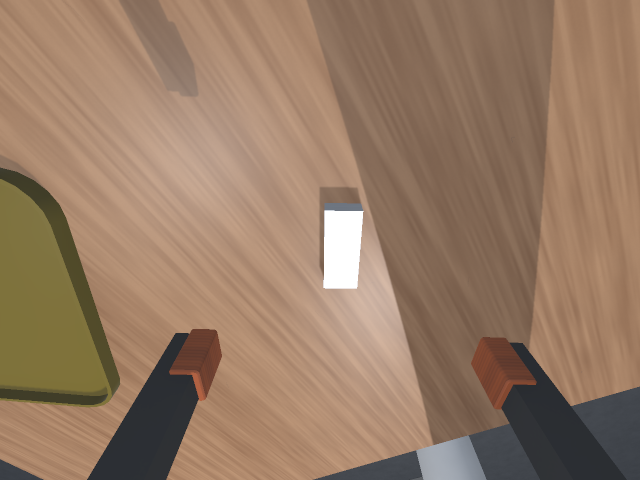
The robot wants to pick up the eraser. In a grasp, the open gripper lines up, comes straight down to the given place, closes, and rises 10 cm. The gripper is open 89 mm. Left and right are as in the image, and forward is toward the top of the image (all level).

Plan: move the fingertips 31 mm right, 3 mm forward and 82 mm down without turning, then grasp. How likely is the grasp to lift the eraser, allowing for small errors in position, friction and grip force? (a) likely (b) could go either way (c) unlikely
b

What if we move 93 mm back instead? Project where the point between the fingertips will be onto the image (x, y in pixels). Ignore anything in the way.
(338, 477)

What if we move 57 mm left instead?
(186, 344)
